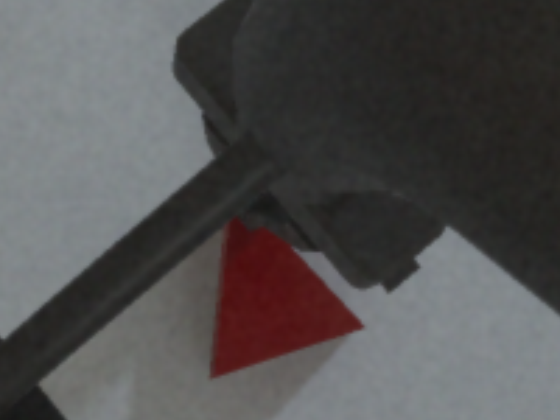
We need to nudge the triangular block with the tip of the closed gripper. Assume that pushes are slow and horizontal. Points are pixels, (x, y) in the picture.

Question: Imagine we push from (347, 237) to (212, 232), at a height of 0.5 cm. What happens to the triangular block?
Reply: It slides, and turns counterclockwise by about 35° (seen from above).
